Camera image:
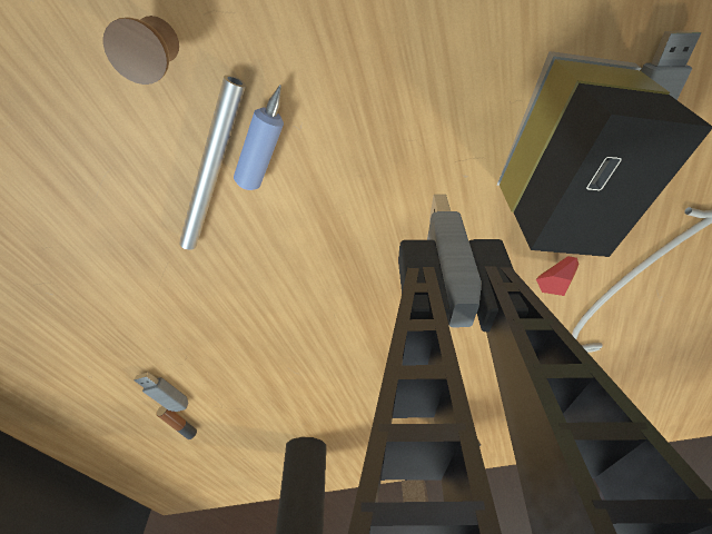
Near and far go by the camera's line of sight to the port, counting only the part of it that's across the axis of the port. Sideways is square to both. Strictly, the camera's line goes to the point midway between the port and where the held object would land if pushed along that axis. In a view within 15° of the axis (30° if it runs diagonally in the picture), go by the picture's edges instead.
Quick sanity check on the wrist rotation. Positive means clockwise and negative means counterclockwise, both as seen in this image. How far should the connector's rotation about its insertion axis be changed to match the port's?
7°
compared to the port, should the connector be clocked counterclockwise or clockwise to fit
clockwise
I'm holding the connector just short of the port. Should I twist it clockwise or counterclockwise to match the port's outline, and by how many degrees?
Clockwise, 7 degrees.
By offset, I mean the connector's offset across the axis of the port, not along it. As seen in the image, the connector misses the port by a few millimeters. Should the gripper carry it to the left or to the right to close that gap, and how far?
To the right, 53 mm
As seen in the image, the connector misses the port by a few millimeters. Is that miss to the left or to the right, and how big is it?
To the left, 53 mm
